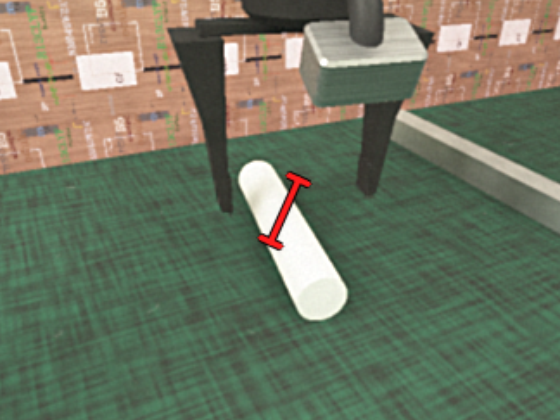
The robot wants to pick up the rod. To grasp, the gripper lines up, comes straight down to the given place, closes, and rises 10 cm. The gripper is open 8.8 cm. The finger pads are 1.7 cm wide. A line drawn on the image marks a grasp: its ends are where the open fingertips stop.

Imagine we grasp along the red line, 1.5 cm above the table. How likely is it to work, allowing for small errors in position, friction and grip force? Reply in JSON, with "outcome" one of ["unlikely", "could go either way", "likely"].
{"outcome": "unlikely"}
